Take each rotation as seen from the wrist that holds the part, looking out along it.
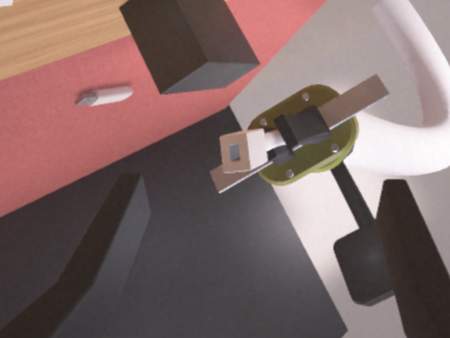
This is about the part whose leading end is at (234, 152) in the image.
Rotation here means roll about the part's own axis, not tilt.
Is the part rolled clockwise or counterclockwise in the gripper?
counterclockwise
